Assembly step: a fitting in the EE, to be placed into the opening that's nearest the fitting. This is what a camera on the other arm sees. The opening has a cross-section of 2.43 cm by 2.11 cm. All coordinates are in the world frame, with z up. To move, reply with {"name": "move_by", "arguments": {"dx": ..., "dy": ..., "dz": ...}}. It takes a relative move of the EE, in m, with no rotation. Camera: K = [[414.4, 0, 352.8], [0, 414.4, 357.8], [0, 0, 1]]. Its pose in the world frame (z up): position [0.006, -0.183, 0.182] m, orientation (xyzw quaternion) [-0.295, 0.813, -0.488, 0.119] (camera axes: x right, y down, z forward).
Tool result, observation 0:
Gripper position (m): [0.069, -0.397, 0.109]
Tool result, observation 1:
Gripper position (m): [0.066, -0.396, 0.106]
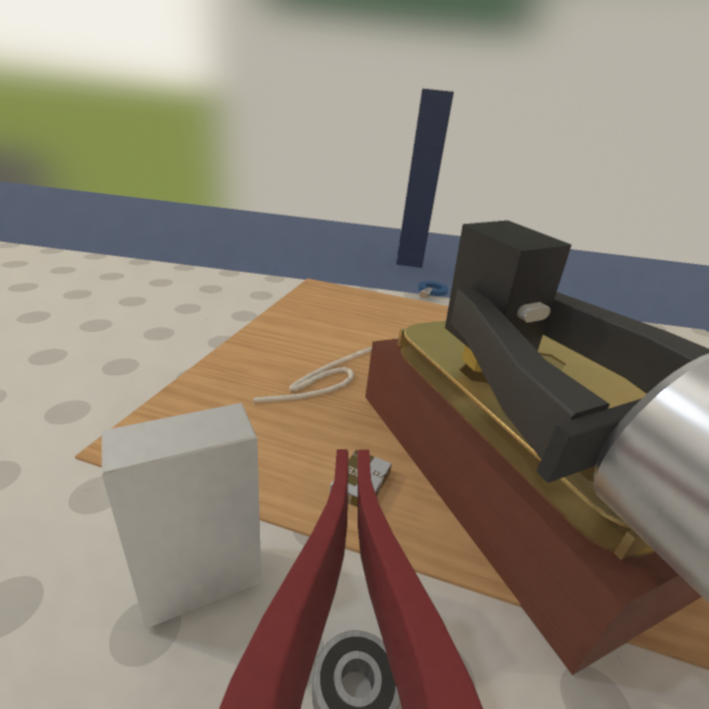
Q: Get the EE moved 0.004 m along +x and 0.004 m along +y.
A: {"name": "move_by", "arguments": {"dx": 0.004, "dy": 0.004, "dz": 0.000}}
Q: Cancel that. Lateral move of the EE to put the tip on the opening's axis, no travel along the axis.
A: {"name": "move_by", "arguments": {"dx": 0.000, "dy": 0.002, "dz": 0.000}}
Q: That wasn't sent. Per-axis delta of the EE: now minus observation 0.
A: [-0.003, 0.001, -0.003]
